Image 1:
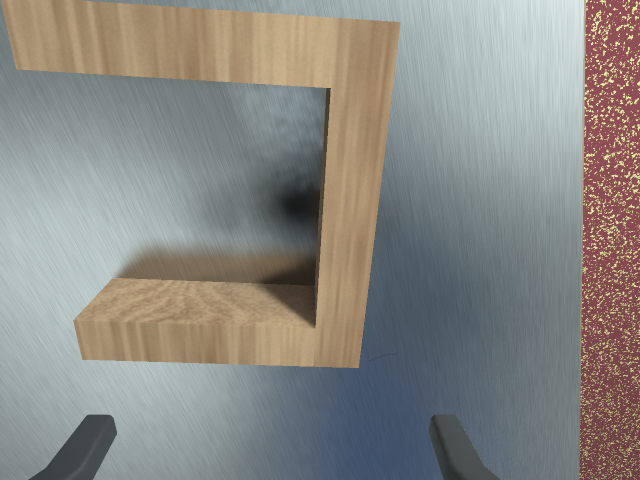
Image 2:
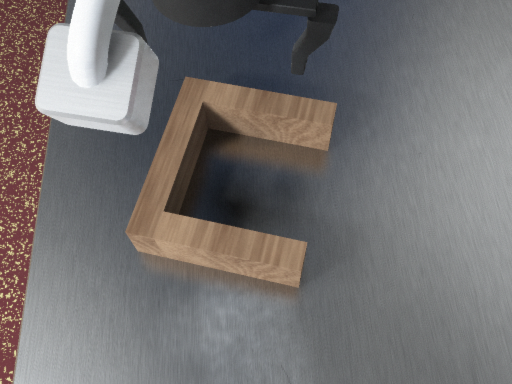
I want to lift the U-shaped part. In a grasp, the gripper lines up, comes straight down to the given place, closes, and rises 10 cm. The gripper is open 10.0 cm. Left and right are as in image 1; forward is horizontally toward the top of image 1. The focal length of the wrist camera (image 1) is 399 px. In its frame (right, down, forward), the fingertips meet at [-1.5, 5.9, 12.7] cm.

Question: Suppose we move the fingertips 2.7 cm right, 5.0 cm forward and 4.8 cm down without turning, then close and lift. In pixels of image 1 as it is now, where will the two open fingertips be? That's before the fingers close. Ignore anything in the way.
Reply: [217, 223] and [479, 227]

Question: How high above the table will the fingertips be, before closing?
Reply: 2.8 cm

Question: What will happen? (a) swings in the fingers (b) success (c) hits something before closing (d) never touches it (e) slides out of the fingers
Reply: b
